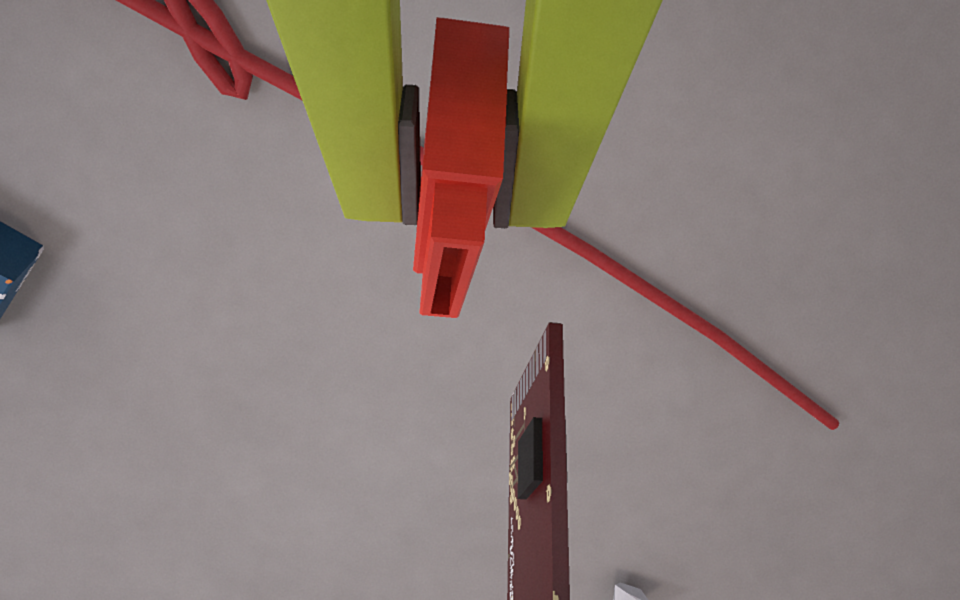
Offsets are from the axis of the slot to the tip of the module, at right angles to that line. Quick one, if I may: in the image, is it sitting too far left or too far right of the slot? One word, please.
right
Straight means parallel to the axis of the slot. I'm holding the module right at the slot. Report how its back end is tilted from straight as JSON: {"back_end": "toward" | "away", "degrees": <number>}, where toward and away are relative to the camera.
{"back_end": "toward", "degrees": 11}
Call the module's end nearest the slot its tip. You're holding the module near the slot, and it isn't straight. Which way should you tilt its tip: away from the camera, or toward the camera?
toward
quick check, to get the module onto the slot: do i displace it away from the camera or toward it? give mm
toward the camera, 2.0 mm
